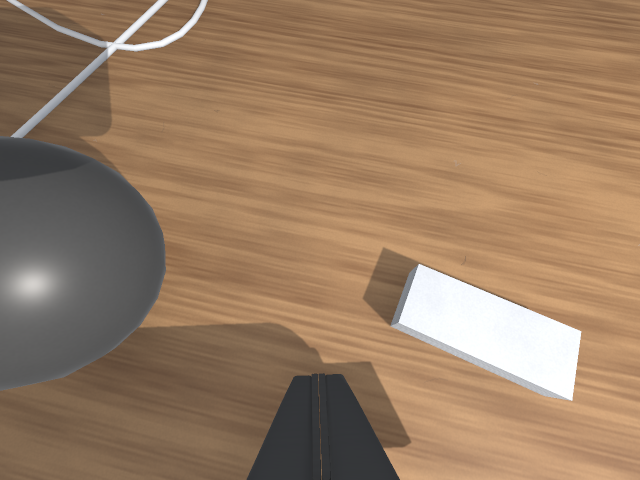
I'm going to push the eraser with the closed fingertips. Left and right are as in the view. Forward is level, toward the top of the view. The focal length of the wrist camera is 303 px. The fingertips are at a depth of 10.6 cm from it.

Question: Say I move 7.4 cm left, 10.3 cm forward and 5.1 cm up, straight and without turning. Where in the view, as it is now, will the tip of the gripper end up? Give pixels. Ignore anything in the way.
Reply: (84, 34)

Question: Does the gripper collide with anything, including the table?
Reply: Yes.

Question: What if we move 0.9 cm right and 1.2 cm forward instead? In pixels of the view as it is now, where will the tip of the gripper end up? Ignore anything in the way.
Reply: (342, 345)

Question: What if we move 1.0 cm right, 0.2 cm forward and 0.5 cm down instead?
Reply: (345, 376)

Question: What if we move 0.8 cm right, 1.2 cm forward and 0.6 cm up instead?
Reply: (340, 345)
